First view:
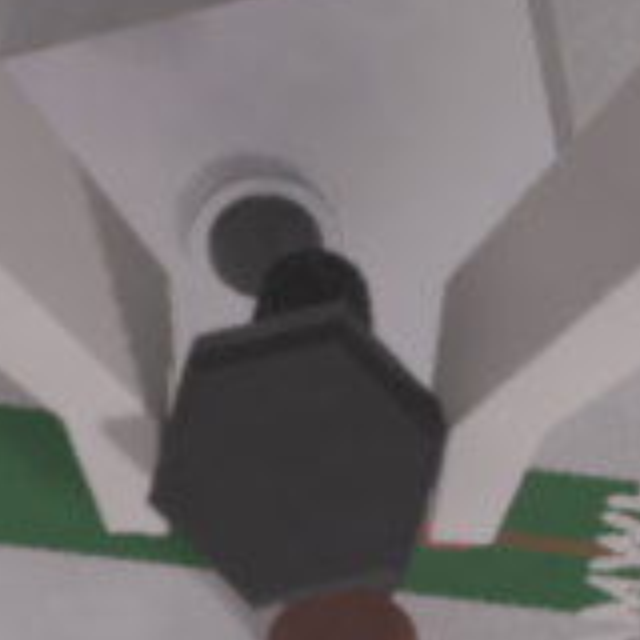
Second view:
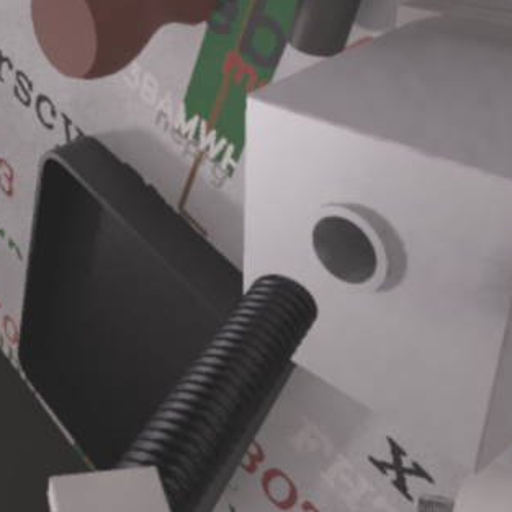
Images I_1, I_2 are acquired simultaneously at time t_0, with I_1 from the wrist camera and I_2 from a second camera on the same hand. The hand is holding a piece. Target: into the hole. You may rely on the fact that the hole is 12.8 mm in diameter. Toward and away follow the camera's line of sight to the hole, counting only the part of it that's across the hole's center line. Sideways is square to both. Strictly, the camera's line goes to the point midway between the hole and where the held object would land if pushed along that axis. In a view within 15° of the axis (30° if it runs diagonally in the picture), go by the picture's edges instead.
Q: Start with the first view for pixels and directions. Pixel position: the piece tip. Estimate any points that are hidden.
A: (314, 303)

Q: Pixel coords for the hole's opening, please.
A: (265, 247)

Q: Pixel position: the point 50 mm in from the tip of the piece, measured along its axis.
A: (303, 406)

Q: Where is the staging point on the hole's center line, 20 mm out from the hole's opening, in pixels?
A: (258, 336)

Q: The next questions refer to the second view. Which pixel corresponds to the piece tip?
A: (284, 300)

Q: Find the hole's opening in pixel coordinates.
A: (343, 250)

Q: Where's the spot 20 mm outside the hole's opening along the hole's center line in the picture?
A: (260, 298)

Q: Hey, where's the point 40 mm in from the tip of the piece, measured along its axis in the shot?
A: (168, 468)

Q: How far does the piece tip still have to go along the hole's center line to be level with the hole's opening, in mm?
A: 12 mm

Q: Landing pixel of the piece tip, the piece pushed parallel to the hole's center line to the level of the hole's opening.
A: (333, 271)

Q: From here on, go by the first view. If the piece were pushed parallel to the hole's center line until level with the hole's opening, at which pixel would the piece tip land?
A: (315, 249)

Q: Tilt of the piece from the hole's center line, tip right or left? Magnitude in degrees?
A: Right, 1°

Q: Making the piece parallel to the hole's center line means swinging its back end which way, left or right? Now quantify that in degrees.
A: Right, 1°

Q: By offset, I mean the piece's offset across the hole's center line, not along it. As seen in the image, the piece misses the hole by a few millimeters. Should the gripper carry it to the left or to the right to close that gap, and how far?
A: To the left, 5 mm

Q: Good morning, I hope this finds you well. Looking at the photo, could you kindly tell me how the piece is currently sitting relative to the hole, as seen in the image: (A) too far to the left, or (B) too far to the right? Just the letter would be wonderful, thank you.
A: B

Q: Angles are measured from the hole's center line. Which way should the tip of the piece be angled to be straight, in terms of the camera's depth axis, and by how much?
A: Toward the camera, 18°
